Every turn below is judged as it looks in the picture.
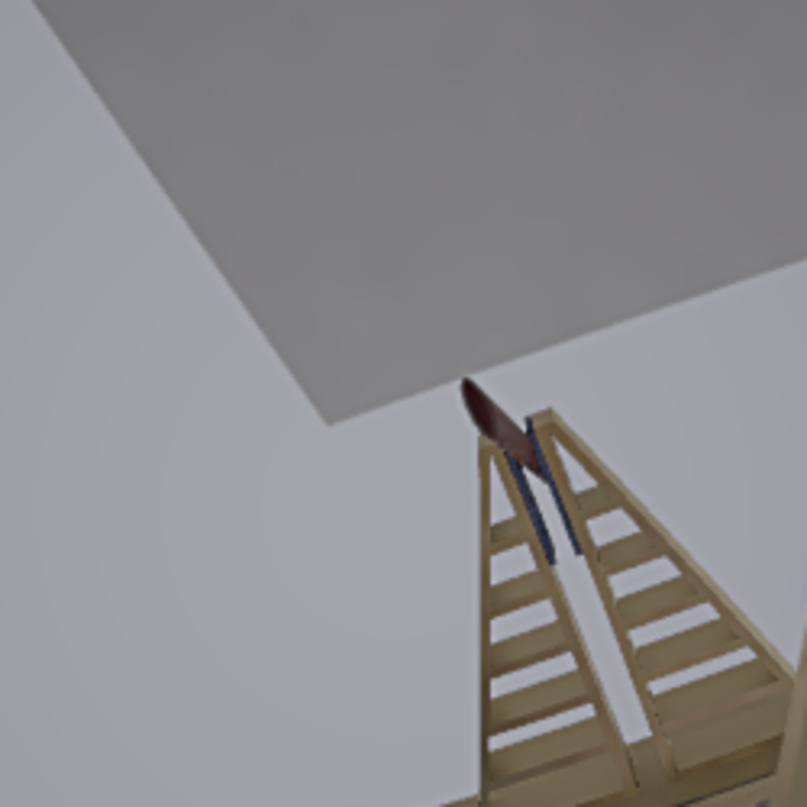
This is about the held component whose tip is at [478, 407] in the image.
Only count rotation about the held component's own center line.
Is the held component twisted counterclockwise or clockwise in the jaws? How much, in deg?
Counterclockwise, 6.5°
